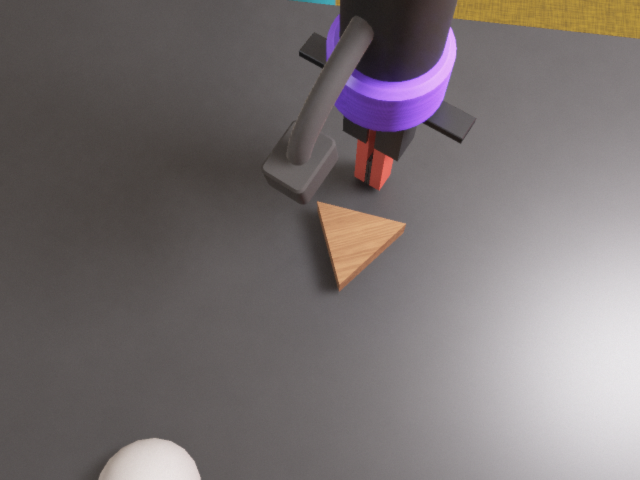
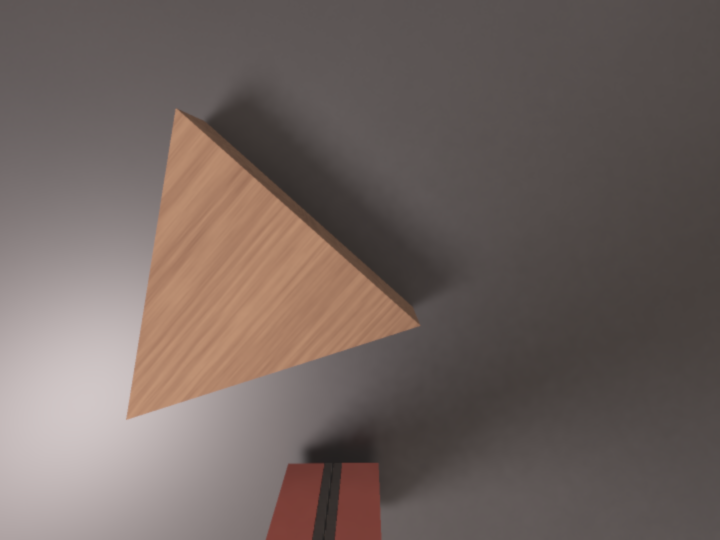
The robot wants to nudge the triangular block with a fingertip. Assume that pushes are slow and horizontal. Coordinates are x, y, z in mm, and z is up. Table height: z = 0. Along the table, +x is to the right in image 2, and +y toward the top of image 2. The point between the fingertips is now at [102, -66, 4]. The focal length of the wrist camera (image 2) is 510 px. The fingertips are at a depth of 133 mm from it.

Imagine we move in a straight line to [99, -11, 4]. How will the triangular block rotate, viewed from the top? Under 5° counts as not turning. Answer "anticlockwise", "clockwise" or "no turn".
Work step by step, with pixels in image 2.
The push goes from [334, 492] to [319, 283].
In image 2, it goes mostly up.
The center of mass is at [250, 282]. Projected to the push's height, it's at [254, 278].
The push's line passes right of the center of mass.
Pushing up, right of the center of mass, turns it counterclockwise.
Answer: anticlockwise
